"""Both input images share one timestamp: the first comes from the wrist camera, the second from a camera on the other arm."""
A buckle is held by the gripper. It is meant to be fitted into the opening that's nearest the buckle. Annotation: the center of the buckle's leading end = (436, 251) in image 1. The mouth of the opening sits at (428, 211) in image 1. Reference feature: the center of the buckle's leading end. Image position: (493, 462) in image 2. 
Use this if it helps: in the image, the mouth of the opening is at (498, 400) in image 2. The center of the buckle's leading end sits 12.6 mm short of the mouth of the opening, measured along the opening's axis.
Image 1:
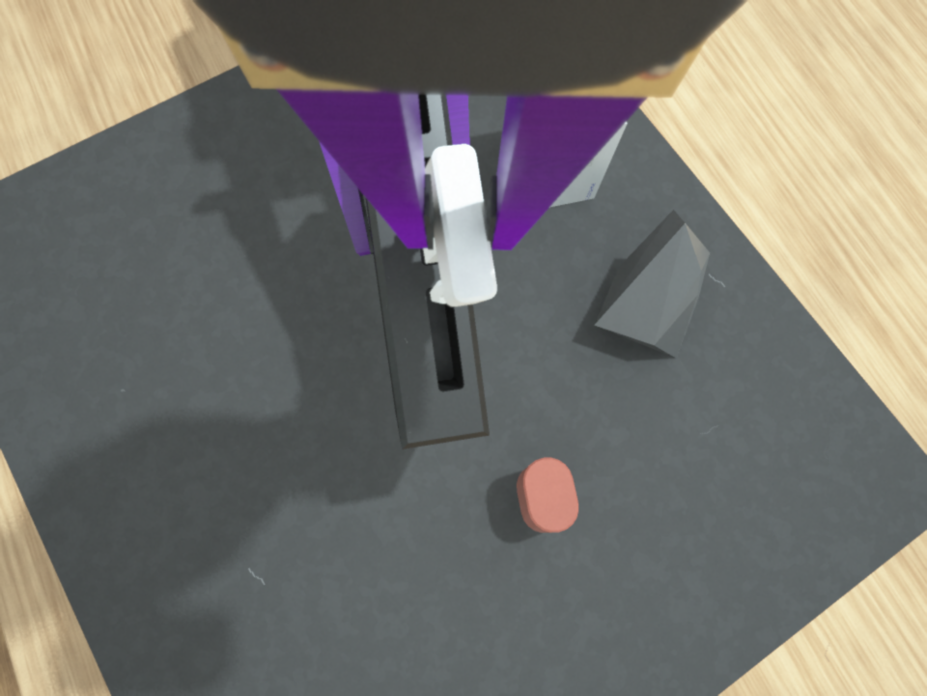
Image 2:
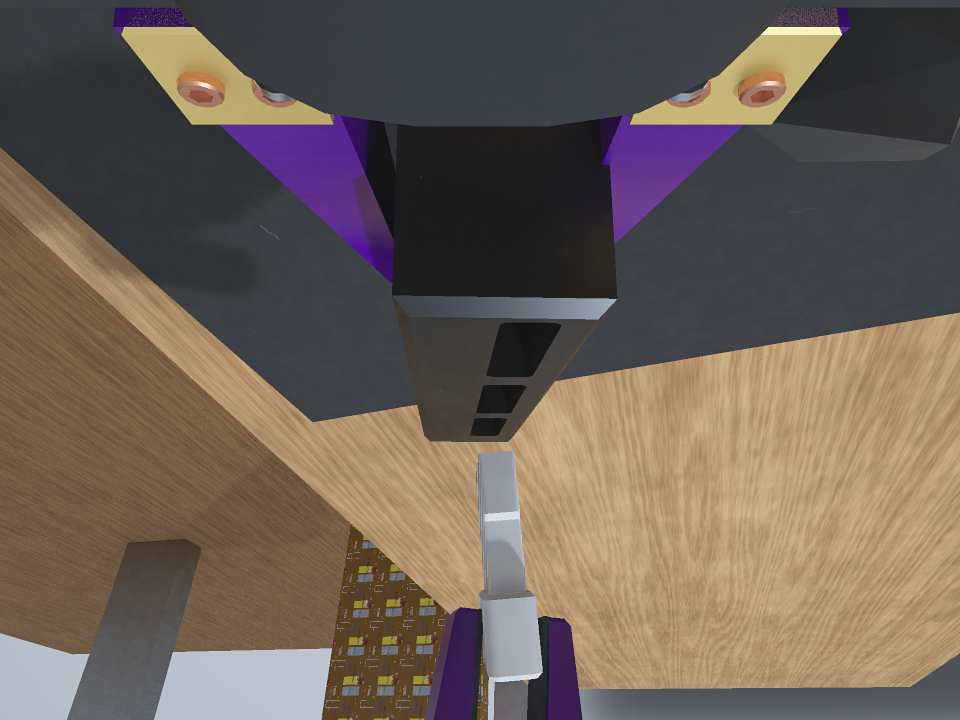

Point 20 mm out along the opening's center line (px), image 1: (433, 201)
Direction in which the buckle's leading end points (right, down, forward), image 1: [-0.20, 0.01, 0.98]
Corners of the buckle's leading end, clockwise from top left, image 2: (478, 453), (514, 450), (505, 470), (475, 472)
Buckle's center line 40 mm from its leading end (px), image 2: (507, 641)
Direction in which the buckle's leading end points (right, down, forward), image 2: [-0.08, -0.95, 0.30]
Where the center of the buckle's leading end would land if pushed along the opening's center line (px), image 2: (492, 411)
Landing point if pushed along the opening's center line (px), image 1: (432, 254)
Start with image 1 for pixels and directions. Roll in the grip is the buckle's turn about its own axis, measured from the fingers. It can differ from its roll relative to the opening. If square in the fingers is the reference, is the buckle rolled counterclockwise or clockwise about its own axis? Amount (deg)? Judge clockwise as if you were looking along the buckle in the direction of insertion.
Counterclockwise, 10°
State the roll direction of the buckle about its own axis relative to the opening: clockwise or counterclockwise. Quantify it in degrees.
Counterclockwise, 1°
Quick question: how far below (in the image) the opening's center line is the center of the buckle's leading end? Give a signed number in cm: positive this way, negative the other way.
1.4
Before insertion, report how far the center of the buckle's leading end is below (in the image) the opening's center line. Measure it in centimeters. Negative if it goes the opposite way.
1.4
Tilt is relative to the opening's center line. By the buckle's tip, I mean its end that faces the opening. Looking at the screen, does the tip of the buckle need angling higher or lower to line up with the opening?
Higher
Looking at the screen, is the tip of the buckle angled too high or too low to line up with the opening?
Too low
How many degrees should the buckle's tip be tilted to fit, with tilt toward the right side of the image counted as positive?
4°
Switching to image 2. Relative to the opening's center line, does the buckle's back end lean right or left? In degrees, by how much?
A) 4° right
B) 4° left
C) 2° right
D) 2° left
A
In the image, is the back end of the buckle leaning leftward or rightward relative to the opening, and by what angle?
Rightward, 4°
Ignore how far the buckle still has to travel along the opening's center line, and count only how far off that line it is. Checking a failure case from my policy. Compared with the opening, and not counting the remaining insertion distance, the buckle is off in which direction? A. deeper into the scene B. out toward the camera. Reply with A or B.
A
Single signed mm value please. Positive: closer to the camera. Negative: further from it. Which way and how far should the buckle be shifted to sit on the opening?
14
